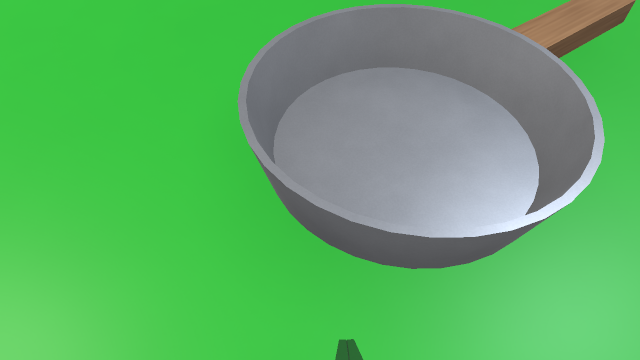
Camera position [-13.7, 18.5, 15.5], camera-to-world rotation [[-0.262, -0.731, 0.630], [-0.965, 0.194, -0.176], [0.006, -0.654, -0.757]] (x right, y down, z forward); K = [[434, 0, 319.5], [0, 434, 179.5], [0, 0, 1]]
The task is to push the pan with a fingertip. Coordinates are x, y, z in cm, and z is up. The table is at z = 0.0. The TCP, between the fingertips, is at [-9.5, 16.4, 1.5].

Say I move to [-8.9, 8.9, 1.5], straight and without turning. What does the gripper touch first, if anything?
Nothing
